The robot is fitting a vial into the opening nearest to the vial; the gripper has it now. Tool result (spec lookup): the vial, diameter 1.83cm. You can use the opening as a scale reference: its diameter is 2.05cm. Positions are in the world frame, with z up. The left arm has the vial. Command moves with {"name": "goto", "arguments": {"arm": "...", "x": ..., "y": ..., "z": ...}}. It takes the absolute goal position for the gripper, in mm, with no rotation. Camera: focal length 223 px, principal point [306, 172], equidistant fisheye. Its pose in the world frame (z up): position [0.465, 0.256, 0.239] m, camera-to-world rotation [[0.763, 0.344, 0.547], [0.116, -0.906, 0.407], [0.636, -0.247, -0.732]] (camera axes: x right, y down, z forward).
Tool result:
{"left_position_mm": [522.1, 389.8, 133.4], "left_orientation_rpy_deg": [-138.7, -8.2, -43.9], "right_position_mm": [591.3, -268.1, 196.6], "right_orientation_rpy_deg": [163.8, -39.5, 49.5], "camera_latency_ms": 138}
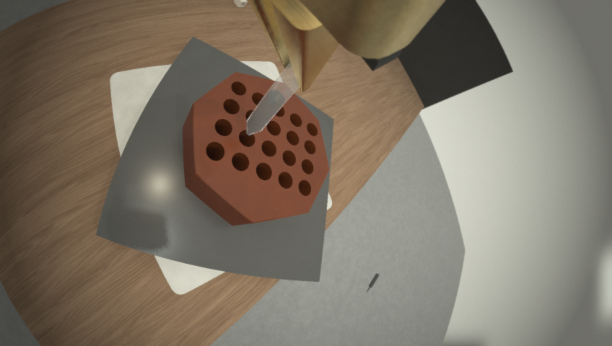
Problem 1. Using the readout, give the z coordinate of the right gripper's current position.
196.6
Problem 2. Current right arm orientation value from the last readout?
[163.8, -39.5, 49.5]
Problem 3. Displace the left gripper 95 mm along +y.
{"name": "goto", "arguments": {"arm": "left", "x": 522.1, "y": 484.8, "z": 133.4}}
